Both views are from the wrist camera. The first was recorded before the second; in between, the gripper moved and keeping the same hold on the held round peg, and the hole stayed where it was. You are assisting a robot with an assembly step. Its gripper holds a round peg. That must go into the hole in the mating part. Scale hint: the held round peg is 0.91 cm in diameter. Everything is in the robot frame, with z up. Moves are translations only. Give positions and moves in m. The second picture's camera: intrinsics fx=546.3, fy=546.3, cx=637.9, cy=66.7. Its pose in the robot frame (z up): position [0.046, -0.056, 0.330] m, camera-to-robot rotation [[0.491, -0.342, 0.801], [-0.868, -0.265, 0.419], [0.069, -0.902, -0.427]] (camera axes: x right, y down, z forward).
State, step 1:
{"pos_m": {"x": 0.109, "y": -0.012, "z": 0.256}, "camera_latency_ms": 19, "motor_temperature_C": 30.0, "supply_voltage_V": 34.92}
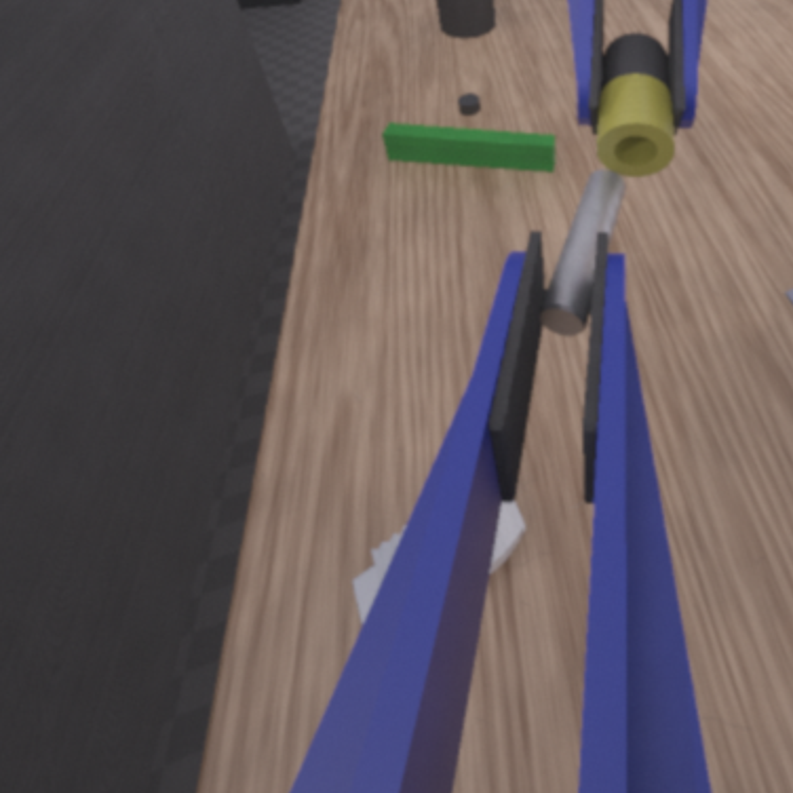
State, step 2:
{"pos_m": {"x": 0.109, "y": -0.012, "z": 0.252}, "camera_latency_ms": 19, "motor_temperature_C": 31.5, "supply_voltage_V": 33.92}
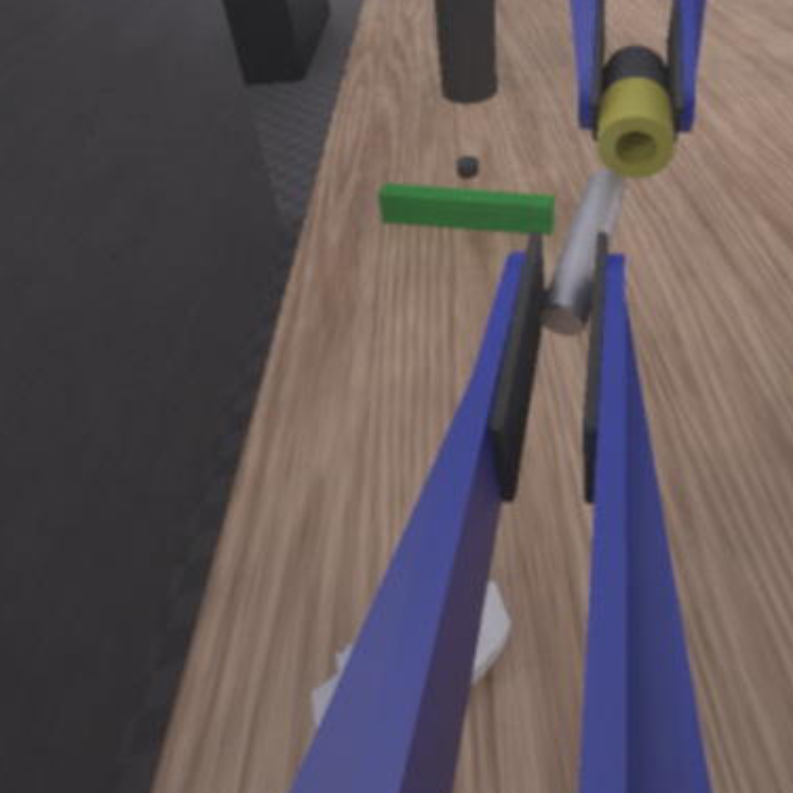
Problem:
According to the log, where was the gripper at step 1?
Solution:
{"x": 0.109, "y": -0.012, "z": 0.256}

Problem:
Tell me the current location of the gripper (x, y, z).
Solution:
{"x": 0.109, "y": -0.012, "z": 0.252}
